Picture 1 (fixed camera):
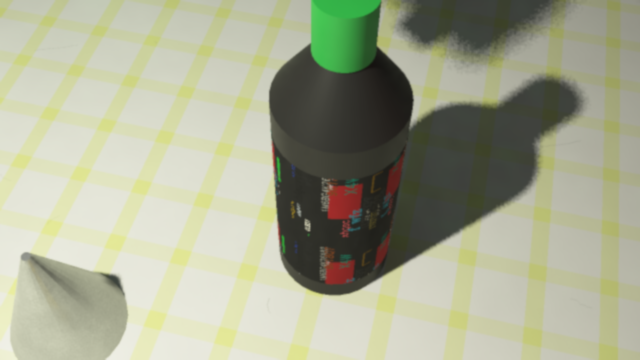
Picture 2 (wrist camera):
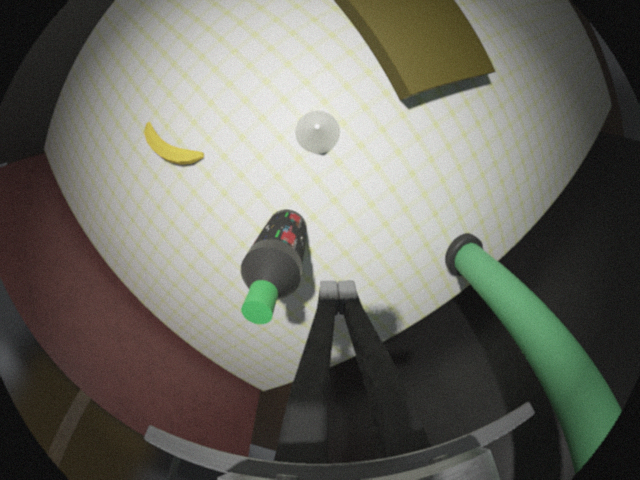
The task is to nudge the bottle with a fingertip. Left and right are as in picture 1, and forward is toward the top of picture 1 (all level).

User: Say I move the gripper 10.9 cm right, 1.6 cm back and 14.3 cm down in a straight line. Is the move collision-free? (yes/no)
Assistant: no
